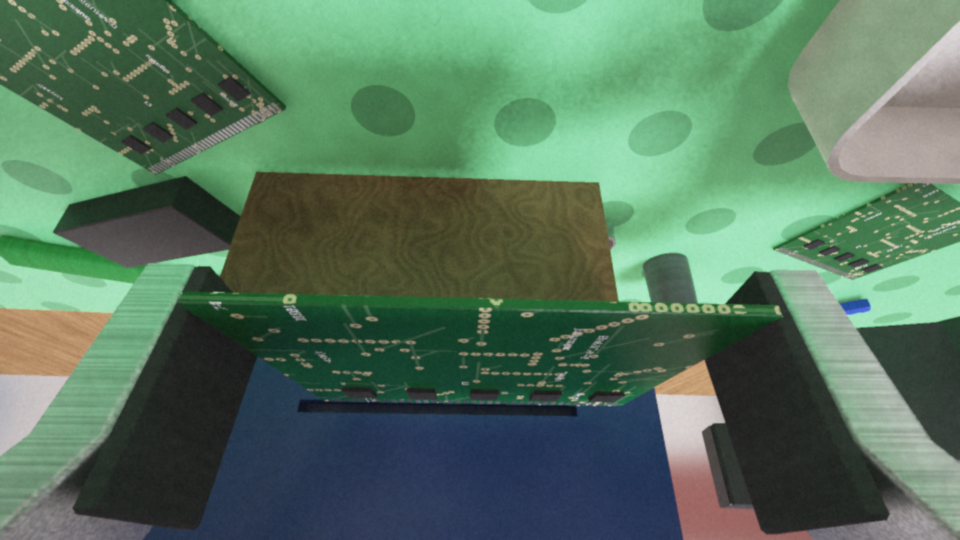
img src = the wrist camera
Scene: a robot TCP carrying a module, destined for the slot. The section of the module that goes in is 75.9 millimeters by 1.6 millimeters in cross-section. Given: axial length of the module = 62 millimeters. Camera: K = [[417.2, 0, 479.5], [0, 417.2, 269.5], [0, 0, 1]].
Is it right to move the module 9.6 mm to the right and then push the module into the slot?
Not yet. That move goes the wrong way. Move the module 9.6 mm to the left. Then slide it straight in.
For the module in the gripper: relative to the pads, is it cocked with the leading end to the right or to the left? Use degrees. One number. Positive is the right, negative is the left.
-2
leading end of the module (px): x=474, y=400
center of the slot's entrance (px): x=438, y=407
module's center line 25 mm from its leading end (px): x=477, y=376
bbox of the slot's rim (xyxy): [297, 399, 577, 416]
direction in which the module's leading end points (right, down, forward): [-0.04, 0.47, 0.88]
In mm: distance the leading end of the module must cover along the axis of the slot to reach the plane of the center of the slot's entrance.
Hard to tell when looking along the axis: roughly 9 to 22 mm. A side view would settle it.
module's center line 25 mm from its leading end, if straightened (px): x=477, y=375
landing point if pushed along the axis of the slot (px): x=473, y=408
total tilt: 1°
